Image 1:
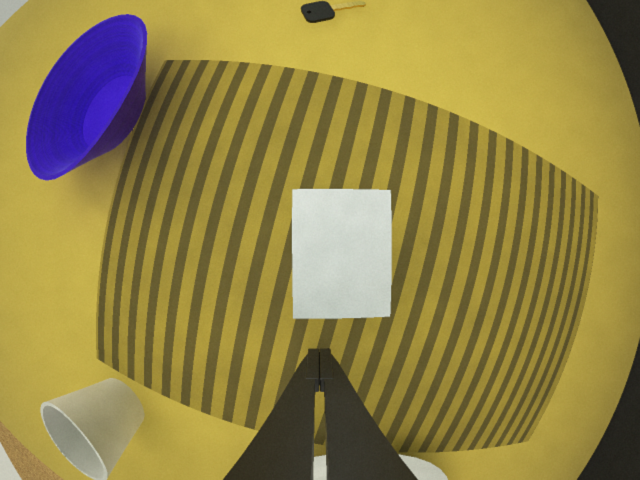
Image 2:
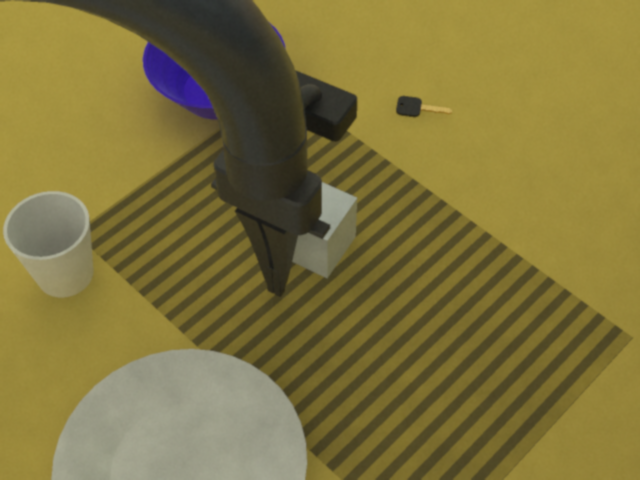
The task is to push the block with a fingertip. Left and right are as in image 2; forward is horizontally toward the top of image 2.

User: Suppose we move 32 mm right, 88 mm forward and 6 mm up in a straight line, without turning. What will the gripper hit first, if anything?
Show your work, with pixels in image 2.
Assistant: Path of the gripper's tip: (276, 290) to (311, 208)
Height above the table: 9 mm to 14 mm
After 36 mm, a finger hits the block at (289, 222).
Answer: The block
